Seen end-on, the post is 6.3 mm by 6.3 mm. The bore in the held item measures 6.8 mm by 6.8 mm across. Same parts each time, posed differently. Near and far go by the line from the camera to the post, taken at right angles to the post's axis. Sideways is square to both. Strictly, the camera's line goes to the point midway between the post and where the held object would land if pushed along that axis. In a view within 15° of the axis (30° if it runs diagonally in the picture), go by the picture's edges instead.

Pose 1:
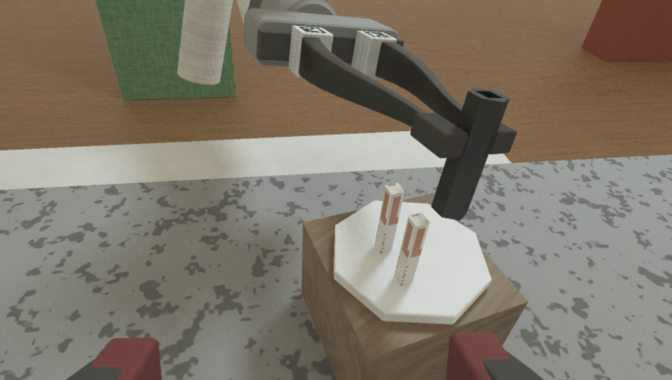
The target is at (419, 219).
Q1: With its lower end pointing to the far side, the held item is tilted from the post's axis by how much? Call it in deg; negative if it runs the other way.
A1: -9
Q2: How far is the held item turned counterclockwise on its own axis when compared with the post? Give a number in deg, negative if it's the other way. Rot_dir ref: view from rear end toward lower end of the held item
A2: 1
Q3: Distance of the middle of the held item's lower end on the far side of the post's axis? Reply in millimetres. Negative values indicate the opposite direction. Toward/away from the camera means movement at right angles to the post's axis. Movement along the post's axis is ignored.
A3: 8

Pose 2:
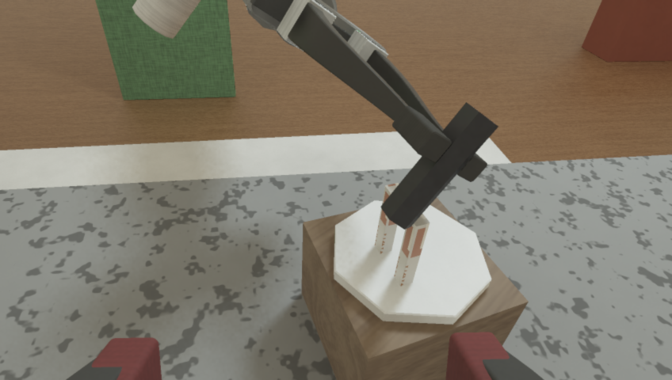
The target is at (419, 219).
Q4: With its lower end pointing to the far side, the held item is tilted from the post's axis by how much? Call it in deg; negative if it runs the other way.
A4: -22
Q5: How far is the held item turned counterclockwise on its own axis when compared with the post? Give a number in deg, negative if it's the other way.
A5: -1
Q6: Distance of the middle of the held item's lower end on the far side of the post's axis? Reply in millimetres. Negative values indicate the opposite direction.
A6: -7

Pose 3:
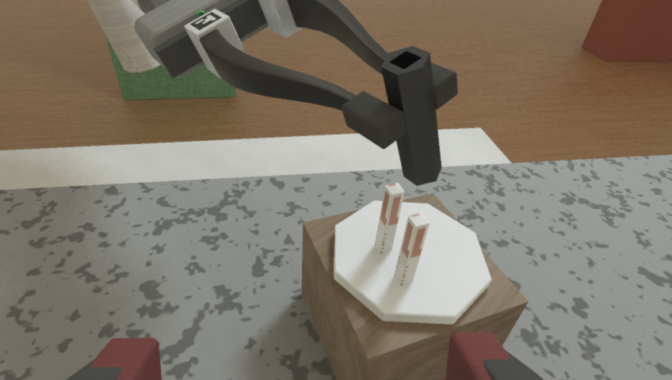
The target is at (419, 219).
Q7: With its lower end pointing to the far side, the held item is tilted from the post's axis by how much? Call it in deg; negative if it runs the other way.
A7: 14
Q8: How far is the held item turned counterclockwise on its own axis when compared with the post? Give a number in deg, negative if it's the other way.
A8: 13
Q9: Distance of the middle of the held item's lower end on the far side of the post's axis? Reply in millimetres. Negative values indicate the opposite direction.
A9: 4
